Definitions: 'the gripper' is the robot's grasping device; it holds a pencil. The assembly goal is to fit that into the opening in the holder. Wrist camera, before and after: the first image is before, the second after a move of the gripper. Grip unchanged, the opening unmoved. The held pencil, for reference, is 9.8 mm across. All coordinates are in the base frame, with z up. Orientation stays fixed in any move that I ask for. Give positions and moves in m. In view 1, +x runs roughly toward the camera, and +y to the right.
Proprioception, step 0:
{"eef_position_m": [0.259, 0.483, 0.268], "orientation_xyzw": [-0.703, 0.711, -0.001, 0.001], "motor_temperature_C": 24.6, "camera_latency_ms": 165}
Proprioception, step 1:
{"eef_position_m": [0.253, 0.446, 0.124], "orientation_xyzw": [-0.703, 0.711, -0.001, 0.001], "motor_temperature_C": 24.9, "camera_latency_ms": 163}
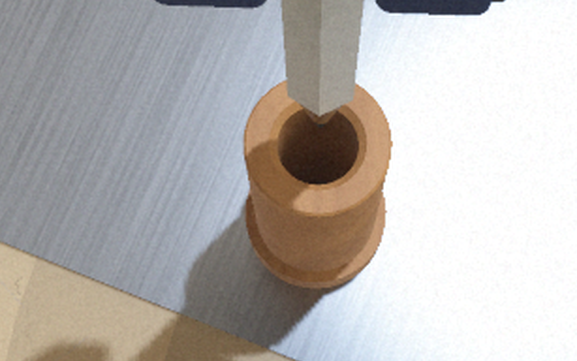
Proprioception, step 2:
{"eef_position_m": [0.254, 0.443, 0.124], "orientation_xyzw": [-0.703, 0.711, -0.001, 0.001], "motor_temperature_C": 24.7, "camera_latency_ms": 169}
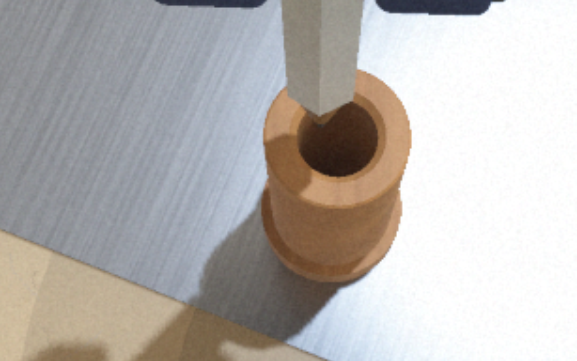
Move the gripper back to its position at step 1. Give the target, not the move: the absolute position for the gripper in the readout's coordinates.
[0.253, 0.446, 0.124]
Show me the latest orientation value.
[-0.703, 0.711, -0.001, 0.001]
